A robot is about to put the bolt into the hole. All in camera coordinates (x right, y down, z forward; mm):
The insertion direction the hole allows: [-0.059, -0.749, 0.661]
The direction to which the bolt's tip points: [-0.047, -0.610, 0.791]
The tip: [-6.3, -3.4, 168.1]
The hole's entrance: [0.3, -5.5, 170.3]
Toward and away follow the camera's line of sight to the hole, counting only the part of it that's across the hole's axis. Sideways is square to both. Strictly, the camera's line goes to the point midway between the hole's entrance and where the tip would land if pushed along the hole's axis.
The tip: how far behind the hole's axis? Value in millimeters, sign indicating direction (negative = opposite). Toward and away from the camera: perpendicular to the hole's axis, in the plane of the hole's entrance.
0
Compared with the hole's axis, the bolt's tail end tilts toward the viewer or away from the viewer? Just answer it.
Toward
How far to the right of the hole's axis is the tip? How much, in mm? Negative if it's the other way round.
-7
